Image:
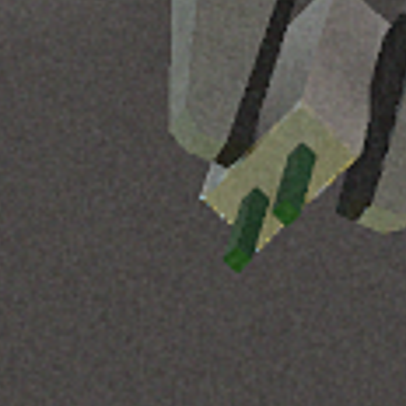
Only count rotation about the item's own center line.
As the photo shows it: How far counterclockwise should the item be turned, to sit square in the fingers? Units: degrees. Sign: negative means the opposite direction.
18.4
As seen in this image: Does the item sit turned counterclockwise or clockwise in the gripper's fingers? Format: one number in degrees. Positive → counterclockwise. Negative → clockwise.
-18.4
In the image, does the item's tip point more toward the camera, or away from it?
Toward
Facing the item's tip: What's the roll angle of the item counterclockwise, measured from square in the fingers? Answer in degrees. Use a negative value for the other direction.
-18.4
